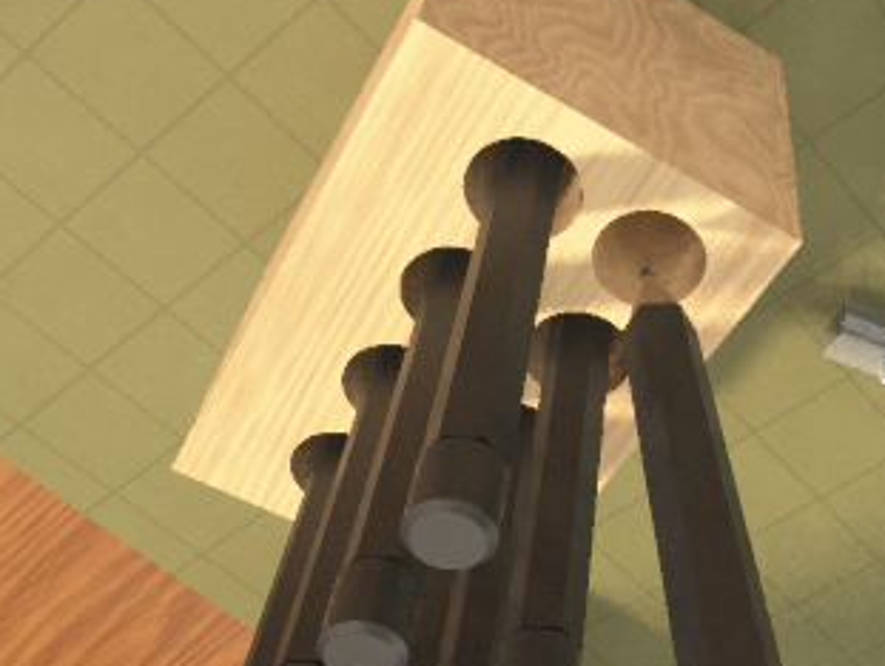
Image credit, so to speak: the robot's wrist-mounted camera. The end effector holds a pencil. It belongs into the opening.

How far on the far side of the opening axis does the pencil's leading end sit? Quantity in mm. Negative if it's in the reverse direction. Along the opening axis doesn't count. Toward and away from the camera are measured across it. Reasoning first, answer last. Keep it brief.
Leading end at (645, 269), opening at (649, 260)
Gap along the axis ≈ 10.8 mm
Pushed straight in, it lands at (648, 230)
Its miss has a component of 29.9 px closer to the camera
Scale that way ≈ 5.74 px/mm
Offset = 29.9 / 5.74 = 5.2 mm
So: -5.2
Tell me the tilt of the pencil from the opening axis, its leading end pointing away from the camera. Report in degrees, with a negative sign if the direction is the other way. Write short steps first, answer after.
If it were straight, the pencil would be seen about 33° from end-on
It's seen about 30° from end-on
Its rear end leans 33 - 30 = 3° closer to the camera, so its leading end points farther from the camera
So: 3
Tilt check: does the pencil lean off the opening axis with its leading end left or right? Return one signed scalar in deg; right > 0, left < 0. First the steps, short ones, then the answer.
Leading end at (645, 269)
50 mm back along its center line: (692, 491)
If it were straight, that would be at (630, 509)
The difference has a component of 60.4 px right
At about 8.92 px/mm, that's 60.4 / 8.92 = 6.8 mm
Its rear end leans asin(6.8 / 50) = 8° that way, so its leading end points left
So: -8
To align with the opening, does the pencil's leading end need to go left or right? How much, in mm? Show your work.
Leading end at (645, 269), opening at (649, 260)
Gap along the axis ≈ 10.8 mm
Pushed straight in, it lands at (648, 230)
Its miss has a component of 2.7 px left
Scale that way ≈ 6.7 px/mm
Offset = 2.7 / 6.7 = 0.4 mm
So: Right, 0.4 mm
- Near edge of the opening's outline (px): (652, 210)
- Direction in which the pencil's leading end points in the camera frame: [-0.14, -0.57, 0.81]
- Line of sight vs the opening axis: 32 degrees
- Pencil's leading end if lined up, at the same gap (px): (646, 300)
